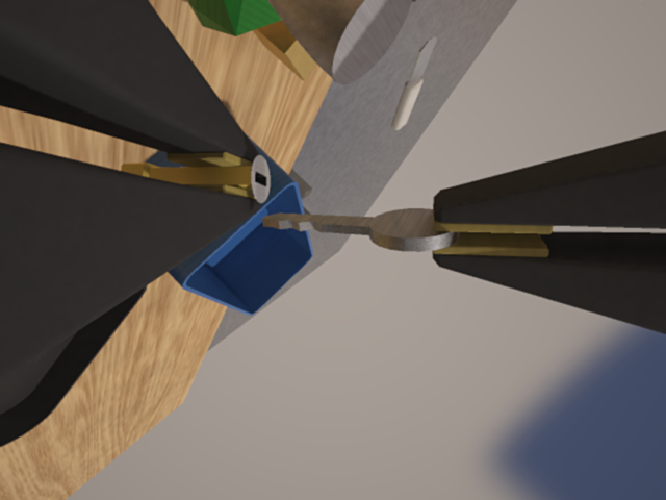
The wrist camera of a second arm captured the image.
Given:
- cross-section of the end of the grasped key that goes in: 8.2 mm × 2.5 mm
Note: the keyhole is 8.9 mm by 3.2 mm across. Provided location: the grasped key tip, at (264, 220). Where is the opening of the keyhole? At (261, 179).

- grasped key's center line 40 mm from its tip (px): (395, 227)
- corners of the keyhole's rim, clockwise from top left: (255, 170), (266, 177), (266, 187), (254, 181)
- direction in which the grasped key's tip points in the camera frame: [-0.93, -0.07, 0.35]
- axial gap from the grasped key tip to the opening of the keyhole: 1.2 mm
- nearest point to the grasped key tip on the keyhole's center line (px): (264, 179)
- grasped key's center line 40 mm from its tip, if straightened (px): (398, 223)
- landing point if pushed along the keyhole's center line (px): (260, 220)
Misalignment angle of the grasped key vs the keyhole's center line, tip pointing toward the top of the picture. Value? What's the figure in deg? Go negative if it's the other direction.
1.2
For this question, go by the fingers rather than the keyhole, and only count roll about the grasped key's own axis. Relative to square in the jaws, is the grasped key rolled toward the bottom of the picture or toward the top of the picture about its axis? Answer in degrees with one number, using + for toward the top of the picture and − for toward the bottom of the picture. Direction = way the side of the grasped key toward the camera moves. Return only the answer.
-0.1
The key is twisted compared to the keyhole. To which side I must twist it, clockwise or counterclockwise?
Clockwise
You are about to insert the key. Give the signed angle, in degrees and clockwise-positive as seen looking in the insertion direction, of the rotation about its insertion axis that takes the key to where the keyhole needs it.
+25.1°
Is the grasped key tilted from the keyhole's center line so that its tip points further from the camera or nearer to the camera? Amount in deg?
further, 7.4 deg
